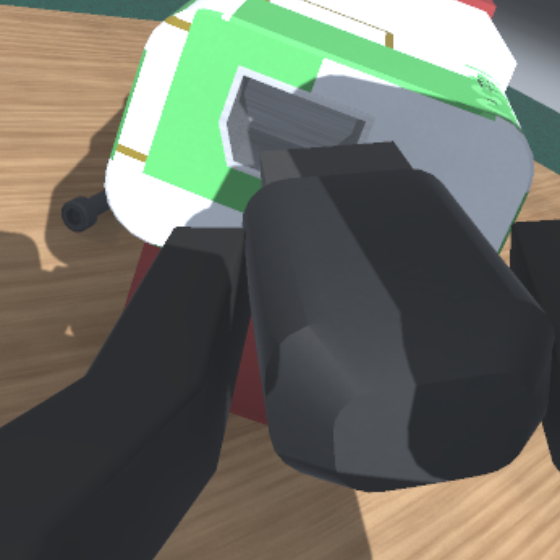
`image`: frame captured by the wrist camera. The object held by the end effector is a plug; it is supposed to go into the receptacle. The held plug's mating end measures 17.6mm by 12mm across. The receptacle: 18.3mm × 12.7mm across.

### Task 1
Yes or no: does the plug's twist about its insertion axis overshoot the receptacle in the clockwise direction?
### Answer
No
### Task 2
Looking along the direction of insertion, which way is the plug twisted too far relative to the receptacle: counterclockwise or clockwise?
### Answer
counterclockwise
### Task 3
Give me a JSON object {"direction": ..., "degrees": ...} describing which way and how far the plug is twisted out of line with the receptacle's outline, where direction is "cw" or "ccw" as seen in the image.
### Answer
{"direction": "ccw", "degrees": 22}
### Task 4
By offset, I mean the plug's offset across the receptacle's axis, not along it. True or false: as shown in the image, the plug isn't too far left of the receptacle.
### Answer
True
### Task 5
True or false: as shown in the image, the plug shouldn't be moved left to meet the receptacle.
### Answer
False
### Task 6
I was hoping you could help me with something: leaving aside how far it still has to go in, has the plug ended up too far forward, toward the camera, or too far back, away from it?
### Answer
back
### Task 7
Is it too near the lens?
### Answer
No
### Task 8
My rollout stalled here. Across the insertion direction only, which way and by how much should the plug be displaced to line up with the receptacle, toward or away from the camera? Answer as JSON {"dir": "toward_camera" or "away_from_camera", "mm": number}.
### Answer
{"dir": "toward_camera", "mm": 2.1}
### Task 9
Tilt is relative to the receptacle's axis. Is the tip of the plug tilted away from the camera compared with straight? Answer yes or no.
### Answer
yes
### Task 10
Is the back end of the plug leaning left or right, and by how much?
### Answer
Right, 12°
